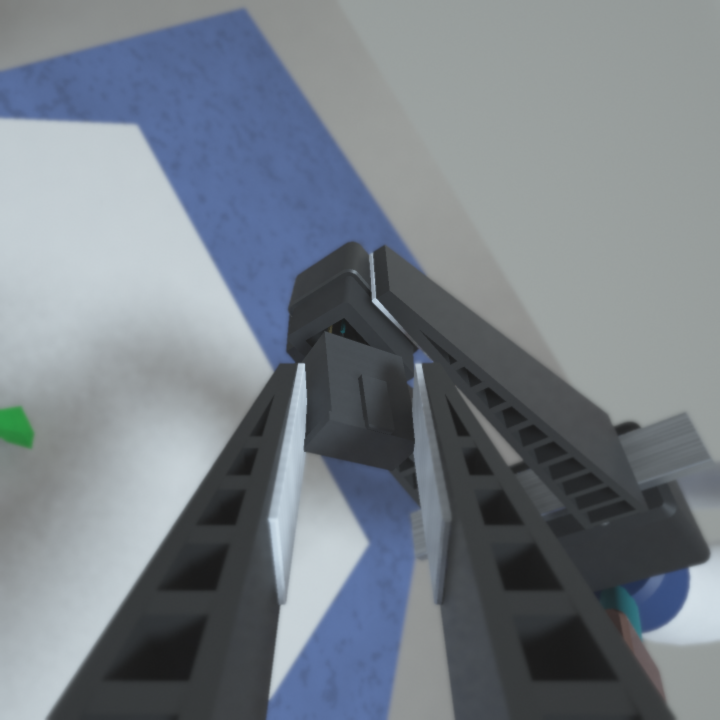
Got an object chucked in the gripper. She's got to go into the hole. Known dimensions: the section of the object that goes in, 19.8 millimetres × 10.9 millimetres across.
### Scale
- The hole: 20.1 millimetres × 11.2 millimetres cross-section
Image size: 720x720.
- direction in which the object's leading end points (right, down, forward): [-0.10, -0.74, 0.66]
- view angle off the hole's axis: 41°
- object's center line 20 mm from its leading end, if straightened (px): (345,425)
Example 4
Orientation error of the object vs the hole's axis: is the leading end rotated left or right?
left
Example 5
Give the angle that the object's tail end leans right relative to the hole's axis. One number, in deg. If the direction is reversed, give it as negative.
10
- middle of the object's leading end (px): (351,358)
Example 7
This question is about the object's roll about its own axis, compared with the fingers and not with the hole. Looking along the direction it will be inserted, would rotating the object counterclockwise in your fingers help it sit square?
Yes
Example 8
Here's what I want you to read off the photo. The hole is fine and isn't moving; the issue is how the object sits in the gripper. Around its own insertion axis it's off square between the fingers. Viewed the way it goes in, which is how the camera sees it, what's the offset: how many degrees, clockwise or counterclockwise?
31 degrees clockwise
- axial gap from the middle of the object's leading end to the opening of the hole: 2.2 mm
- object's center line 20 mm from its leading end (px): (361,433)
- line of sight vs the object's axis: 49°
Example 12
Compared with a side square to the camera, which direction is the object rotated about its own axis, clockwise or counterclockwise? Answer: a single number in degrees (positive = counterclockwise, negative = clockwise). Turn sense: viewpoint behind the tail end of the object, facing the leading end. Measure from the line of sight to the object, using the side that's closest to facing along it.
-35
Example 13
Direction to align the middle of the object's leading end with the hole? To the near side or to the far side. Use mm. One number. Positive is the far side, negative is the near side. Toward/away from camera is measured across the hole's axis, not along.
1.7
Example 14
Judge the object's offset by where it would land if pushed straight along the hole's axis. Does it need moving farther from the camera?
Yes.
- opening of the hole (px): (352,357)
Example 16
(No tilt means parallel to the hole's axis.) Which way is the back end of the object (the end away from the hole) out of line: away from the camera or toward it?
Away from the camera
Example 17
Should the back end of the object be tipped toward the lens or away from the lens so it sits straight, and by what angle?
Toward the lens, 7°
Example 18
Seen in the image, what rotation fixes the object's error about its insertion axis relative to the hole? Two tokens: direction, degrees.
clockwise 22
